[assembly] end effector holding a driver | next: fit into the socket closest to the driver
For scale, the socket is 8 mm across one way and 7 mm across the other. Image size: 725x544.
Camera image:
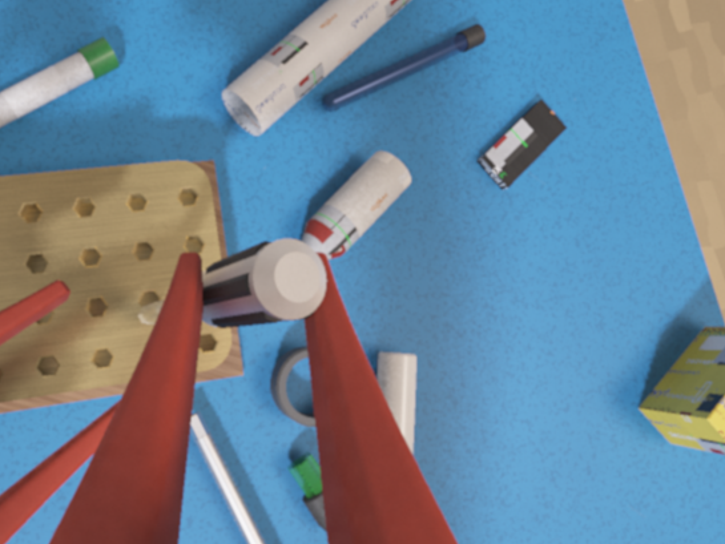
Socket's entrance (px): (149, 300)
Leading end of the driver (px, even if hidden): (146, 315)
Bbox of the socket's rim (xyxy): [139, 291, 159, 309]
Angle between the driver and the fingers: 46°
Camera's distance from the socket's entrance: 23.6 cm
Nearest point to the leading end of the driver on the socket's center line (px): (149, 299)
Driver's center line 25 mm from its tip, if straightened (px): (146, 312)
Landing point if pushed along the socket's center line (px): (147, 315)
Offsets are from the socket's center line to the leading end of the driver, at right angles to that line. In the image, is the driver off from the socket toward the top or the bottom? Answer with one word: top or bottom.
bottom
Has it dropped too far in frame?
Yes
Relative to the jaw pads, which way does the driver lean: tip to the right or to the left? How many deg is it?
22° left
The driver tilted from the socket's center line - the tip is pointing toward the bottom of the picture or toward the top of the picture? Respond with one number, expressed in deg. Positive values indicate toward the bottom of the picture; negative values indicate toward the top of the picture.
1
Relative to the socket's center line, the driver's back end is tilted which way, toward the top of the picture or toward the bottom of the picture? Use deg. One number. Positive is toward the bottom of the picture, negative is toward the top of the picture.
-1
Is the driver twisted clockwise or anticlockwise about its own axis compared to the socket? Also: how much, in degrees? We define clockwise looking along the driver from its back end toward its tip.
8° clockwise
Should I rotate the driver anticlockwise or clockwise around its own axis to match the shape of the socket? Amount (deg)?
8° anticlockwise
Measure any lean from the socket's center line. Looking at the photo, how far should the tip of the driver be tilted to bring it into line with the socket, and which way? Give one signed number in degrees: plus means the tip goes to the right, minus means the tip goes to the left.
13°
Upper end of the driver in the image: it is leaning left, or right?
right
